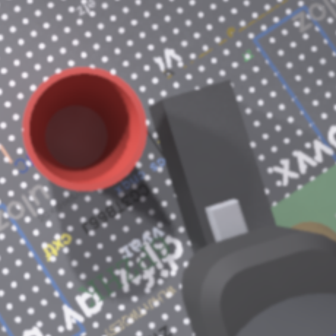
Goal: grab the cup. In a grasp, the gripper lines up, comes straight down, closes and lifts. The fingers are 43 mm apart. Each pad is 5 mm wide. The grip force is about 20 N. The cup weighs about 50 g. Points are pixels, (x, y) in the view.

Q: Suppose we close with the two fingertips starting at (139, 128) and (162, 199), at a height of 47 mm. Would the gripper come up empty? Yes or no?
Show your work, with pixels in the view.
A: Way in: a finger hits the cup at (144, 119).
Answer: Yes
